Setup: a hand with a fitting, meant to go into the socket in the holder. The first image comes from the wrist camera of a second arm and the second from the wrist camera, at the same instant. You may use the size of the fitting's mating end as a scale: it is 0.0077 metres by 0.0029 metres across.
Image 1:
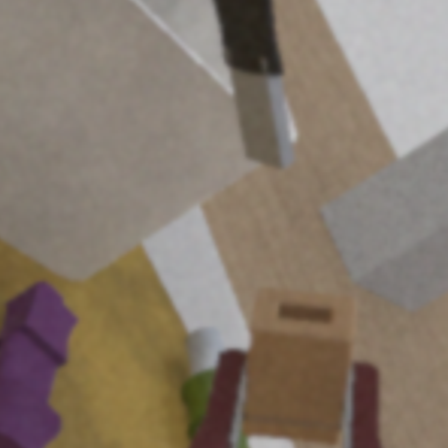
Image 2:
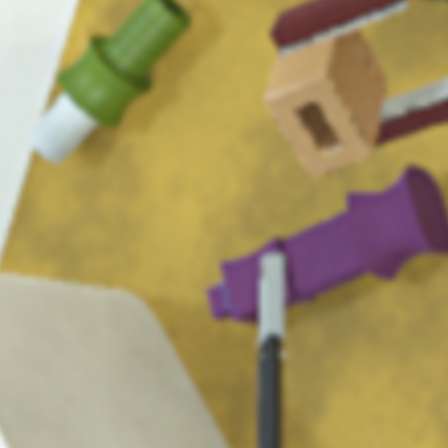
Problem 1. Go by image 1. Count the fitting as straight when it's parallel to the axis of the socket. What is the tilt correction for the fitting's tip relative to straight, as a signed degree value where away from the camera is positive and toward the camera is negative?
-3.0°
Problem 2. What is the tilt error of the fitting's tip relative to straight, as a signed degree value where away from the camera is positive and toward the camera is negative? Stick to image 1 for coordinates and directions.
+3.0°
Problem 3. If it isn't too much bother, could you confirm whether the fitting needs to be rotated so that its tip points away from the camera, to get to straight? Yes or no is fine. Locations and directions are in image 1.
No
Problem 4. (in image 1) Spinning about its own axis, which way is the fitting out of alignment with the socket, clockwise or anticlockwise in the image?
It's out clockwise.
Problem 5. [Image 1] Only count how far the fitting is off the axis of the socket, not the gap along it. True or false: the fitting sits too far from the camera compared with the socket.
True
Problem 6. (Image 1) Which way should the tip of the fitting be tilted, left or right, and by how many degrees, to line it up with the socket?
Left, 12.5 degrees
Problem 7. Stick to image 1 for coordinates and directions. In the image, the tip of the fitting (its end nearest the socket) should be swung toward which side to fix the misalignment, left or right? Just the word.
left
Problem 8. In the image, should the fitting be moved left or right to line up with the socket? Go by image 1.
Right
